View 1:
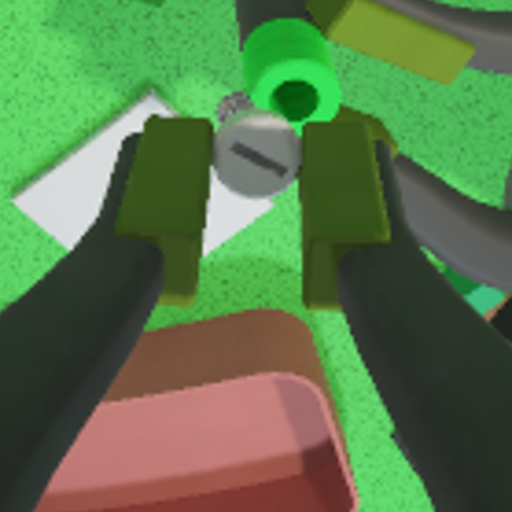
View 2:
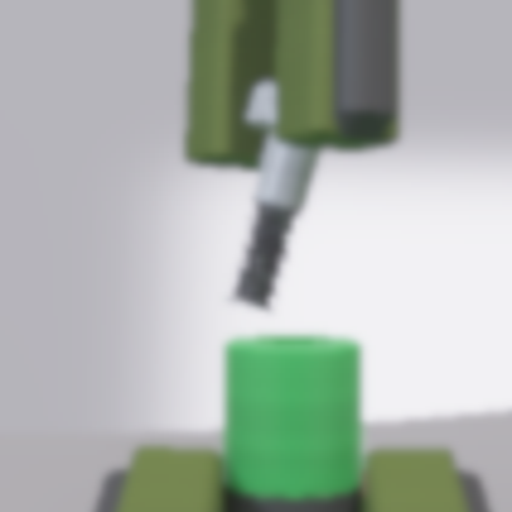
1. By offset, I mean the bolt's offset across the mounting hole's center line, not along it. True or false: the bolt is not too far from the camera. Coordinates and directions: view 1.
True
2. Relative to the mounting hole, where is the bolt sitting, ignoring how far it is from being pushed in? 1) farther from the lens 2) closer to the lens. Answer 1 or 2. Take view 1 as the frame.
2
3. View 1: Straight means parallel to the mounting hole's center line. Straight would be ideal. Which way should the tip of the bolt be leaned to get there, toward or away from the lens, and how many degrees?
Toward the lens, 14.5°
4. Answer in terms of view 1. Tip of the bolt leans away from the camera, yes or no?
Yes
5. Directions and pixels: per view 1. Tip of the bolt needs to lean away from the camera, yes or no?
No
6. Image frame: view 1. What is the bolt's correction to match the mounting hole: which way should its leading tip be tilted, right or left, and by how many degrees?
Right, 6.2 degrees
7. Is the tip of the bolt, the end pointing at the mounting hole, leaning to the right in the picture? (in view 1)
No
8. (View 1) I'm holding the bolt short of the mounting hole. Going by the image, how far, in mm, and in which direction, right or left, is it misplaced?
7 mm, left
